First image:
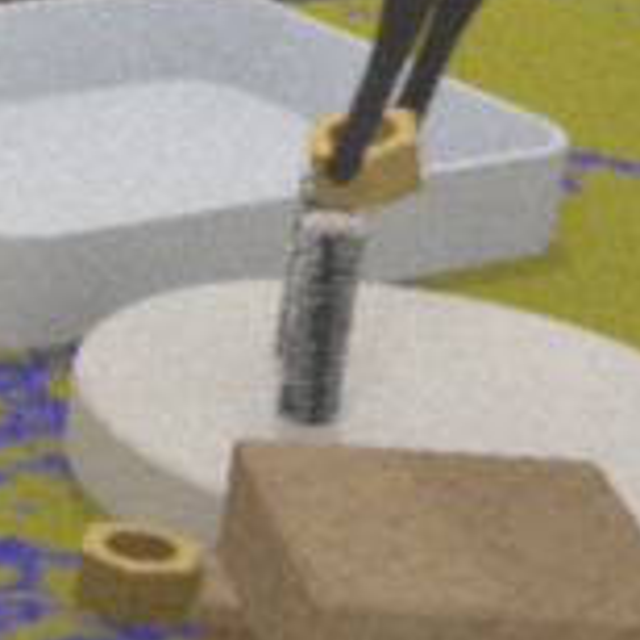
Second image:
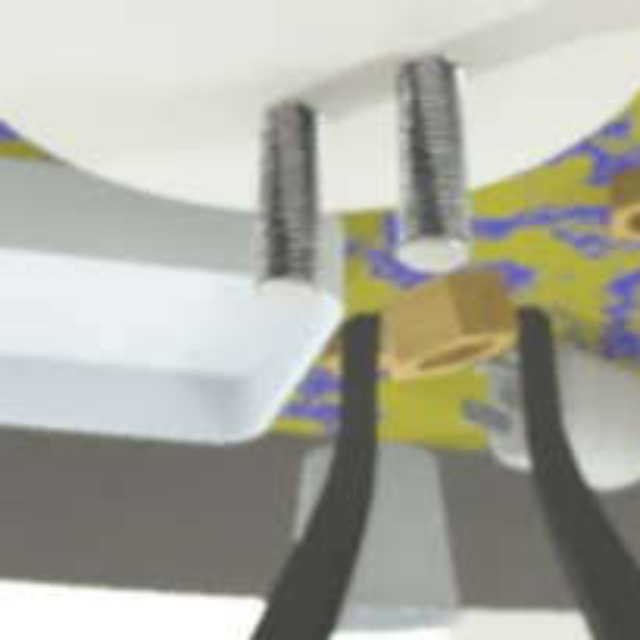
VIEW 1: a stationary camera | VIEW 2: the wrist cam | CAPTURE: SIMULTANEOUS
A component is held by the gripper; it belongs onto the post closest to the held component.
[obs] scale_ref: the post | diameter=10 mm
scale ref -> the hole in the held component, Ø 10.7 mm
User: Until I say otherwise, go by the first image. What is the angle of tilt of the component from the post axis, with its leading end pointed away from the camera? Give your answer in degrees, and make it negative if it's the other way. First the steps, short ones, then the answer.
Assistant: If it were straight, the component would be seen about 72° from end-on
It's seen about 62° from end-on
Its back end leans 72 - 62 = 10° toward the camera, so its leading end points away from the camera
Answer: 10
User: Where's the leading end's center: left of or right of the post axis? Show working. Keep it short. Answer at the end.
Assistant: Leading end at (368, 182), post at (336, 222)
Gap along the axis ≈ 7.4 mm
Pushed straight on, it lands at (360, 229)
Its miss has a component of 25.6 px right
Scale that way ≈ 6.74 px/mm
Offset = 25.6 / 6.74 = 3.8 mm
Answer: right
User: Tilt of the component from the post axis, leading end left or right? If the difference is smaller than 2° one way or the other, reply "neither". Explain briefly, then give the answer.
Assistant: Leading end at (368, 182)
10 mm back along its center line: (360, 122)
If it were straight, that would be at (378, 118)
The difference has a component of 17.5 px left
At about 6.8 px/mm, that's 17.5 / 6.8 = 2.6 mm
Its back end leans asin(2.6 / 10) = 15° that way, so its leading end points right
Answer: right
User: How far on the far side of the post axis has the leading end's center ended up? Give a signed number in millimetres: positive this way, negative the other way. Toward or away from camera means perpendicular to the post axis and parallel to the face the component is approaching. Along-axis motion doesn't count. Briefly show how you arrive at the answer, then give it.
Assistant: The first image: leading end at (368, 182), post at (336, 222)
The second image: leading end at (436, 294), post at (435, 257)
Let g be the gap along the axis, d the offset away from the first image's camera, and s the offset to the right in the first image
s ≈ 3.8 mm
In the first image it looks 6.6 mm out along the axis: 0.95 g + 0.32 d = 6.6
In the second image it looks -0.1 mm across the axis (right is positive): -0.94 d - 0.35 s = -0.1
Solving: g = 7.4 mm, d = -1.3 mm
Answer: -1.3
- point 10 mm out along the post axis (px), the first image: (346, 158)
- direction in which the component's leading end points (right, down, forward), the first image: [0.16, 0.90, 0.40]
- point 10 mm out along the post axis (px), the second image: (437, 325)
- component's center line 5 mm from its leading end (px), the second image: (447, 330)
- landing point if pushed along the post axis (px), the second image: (434, 243)
